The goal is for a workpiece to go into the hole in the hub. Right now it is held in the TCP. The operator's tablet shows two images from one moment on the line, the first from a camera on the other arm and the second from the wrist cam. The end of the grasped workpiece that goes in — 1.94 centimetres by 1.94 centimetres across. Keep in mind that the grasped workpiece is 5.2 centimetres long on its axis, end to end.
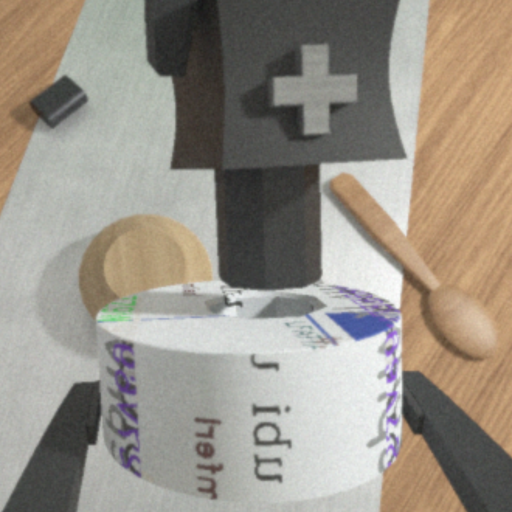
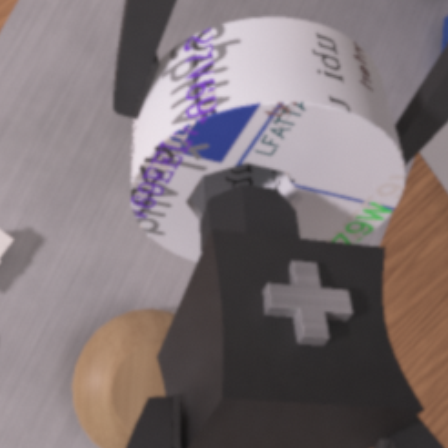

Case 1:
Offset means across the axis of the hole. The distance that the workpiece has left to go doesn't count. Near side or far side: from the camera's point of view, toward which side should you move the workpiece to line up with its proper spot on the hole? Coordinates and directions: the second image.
Far side
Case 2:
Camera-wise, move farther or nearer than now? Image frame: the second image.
Farther
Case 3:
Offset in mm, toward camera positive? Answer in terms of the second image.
3 mm
